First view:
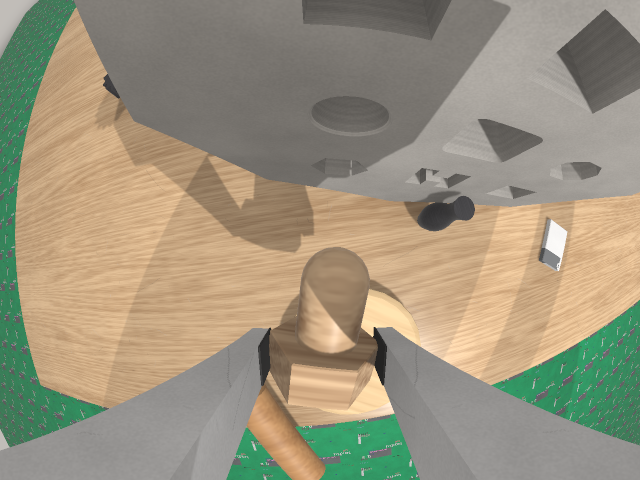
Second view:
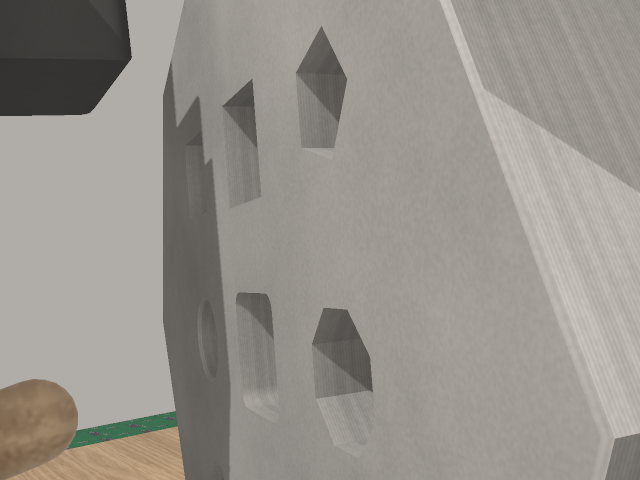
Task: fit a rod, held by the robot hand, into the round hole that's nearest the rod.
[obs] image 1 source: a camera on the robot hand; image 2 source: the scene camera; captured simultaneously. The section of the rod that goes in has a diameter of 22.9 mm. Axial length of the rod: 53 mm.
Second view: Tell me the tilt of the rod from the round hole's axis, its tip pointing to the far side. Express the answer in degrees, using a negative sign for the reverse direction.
-5
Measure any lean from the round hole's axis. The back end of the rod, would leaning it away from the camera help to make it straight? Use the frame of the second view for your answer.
No
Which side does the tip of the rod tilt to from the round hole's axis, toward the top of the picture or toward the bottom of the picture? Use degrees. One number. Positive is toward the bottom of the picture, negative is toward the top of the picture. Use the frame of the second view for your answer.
-14
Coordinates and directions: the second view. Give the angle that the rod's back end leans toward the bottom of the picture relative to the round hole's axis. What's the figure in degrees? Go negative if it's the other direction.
14
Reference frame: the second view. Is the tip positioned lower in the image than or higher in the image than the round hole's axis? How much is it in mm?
13.9 mm lower
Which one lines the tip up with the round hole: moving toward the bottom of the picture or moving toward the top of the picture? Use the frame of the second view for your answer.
Up
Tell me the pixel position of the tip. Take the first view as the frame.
[340, 248]
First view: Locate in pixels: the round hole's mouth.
[350, 118]
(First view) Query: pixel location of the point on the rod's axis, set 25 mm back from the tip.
[329, 317]
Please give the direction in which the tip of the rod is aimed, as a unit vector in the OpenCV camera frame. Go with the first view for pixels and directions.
[0.13, -0.97, -0.22]
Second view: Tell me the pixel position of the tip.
[75, 405]
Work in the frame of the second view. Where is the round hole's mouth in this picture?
[207, 339]
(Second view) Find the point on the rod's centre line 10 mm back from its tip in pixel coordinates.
[38, 420]
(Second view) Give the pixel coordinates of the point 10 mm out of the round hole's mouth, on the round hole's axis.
[173, 342]
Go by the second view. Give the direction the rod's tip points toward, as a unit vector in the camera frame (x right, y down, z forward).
[0.89, -0.32, 0.33]
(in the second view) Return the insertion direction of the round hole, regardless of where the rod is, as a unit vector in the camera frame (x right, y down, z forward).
[0.92, -0.06, 0.39]
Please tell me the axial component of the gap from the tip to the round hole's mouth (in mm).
38.2
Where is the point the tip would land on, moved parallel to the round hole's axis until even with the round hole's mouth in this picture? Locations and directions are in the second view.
[211, 386]
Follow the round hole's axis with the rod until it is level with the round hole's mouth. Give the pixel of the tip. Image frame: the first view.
[347, 137]
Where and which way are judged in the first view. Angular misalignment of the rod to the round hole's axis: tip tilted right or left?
Right
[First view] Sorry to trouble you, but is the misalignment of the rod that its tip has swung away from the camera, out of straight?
No
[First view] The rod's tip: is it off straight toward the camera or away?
Toward, by 15°.
